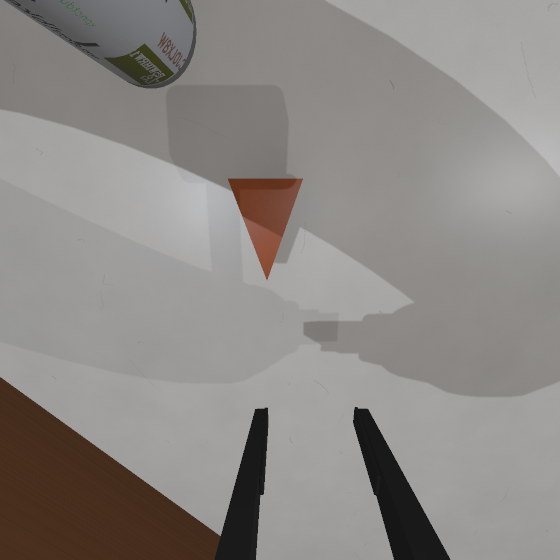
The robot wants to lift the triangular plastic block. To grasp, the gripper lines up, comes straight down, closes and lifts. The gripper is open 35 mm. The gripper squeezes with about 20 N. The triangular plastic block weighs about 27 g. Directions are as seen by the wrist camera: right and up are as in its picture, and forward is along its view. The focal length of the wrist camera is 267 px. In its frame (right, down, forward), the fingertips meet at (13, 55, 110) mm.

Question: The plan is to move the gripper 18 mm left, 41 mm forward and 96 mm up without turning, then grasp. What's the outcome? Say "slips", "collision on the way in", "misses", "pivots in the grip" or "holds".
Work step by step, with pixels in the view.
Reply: Open fingertips: (238, 209) and (300, 208)
Their height above the table: 10 mm
Way in: clear.
The fingers overlap it by 25 mm from their tips.
Width at the pads: 26 mm
Once gripped, the pads press on it about 20° from head-on.
Weight: about 27 g
Center of mass: (267, 212), 1 mm horizontally from the middle of where it's gripped
The pads can hold that.
Answer: holds

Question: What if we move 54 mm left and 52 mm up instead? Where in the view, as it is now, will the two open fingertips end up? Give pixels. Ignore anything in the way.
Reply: (138, 287) and (222, 286)

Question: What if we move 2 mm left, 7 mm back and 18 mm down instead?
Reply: (262, 470) and (354, 470)

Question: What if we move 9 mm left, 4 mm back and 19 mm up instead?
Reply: (244, 371) and (333, 370)

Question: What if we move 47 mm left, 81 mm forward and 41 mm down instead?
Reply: (207, 414) and (256, 414)

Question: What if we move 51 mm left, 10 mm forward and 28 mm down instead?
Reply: (155, 466) and (232, 466)

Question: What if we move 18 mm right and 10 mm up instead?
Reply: (310, 391) and (396, 391)

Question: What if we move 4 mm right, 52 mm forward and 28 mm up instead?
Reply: (277, 326) and (335, 325)
